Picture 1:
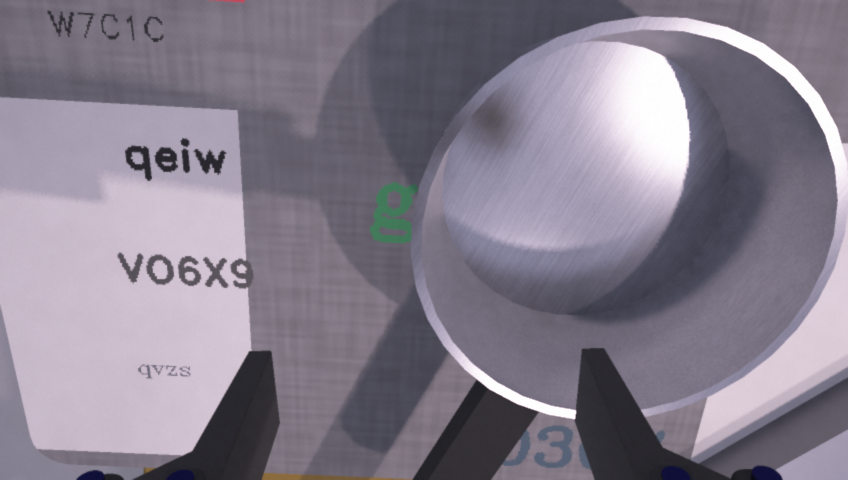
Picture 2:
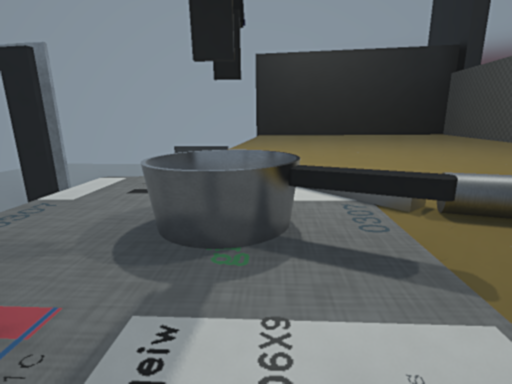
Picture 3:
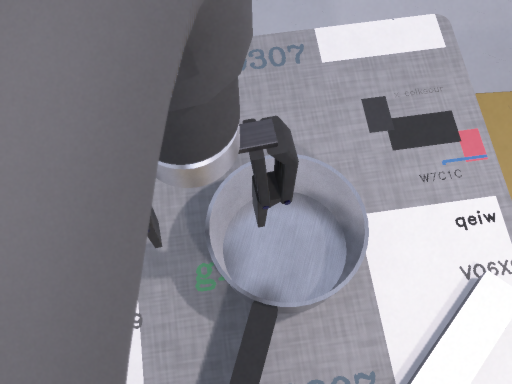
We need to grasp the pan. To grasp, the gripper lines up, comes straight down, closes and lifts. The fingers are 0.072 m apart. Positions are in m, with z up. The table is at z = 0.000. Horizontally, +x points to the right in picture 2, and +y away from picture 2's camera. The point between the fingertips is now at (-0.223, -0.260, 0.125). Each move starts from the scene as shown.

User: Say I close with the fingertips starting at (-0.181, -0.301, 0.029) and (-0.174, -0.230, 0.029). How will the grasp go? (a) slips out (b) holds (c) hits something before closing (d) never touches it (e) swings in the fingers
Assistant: c

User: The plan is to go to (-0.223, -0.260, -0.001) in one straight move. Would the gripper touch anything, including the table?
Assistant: Yes.
